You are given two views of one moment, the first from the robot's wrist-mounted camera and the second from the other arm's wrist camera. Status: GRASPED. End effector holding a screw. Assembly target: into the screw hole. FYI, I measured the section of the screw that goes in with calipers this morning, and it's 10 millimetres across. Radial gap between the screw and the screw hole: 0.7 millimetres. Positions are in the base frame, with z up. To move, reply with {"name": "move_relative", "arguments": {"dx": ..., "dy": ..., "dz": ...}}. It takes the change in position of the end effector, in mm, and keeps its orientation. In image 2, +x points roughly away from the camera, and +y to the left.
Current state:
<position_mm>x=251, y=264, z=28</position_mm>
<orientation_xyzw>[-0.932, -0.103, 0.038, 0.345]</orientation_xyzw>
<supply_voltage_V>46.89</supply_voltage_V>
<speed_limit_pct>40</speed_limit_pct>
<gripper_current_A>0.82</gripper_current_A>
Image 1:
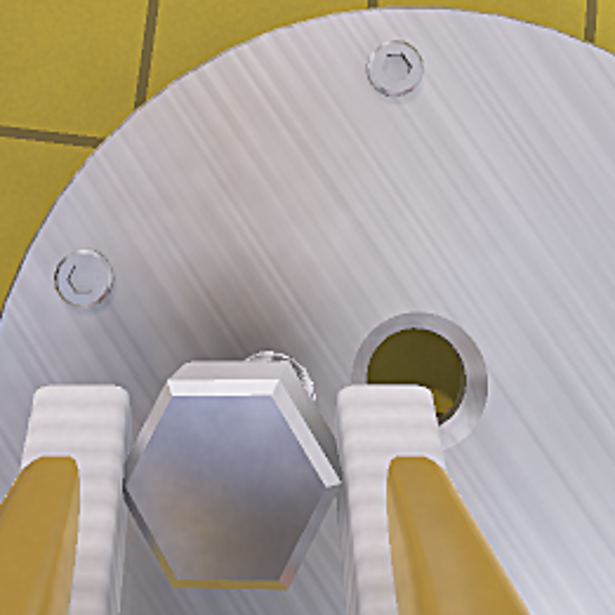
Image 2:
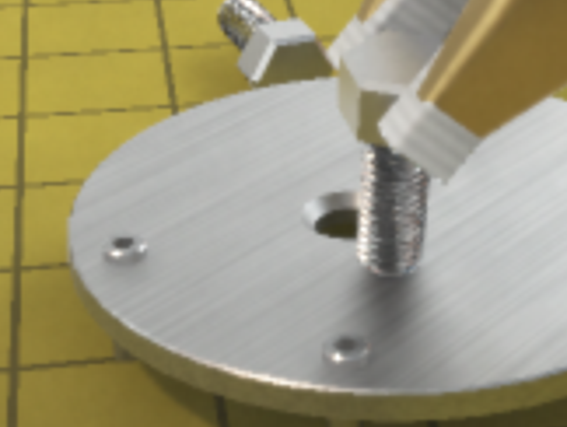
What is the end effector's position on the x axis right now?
251 mm
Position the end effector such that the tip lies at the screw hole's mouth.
{"name": "move_relative", "arguments": {"dx": 16, "dy": 5, "dz": -2}}
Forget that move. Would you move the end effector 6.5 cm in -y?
{"name": "move_relative", "arguments": {"dx": 0, "dy": -65, "dz": 0}}
